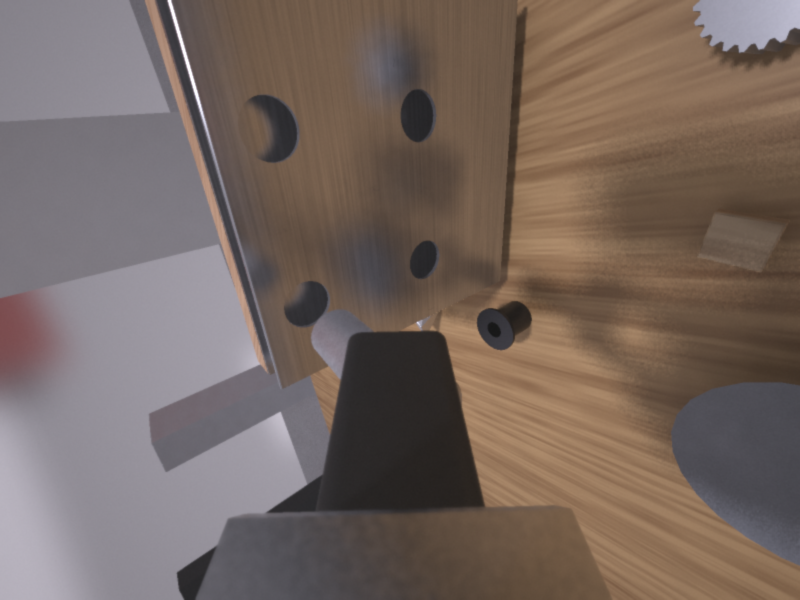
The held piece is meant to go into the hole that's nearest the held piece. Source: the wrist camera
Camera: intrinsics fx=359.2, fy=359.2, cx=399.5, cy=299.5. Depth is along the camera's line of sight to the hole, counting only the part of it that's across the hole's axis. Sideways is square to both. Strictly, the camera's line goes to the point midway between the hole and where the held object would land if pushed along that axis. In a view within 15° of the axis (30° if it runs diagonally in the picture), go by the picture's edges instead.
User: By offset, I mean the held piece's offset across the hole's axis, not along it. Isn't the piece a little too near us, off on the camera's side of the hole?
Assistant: Yes
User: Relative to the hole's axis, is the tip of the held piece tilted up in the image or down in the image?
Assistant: Up
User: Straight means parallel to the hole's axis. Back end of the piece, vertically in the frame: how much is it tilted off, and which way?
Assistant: 4.2°, down
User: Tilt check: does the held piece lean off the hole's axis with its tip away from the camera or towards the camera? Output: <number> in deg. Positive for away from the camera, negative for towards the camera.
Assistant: 3.3
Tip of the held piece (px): (335, 333)
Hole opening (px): (308, 304)
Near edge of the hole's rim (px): (290, 291)
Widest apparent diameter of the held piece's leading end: 52 px
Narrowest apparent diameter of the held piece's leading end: 41 px
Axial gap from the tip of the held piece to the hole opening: 33.5 mm
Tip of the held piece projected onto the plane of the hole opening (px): (292, 300)
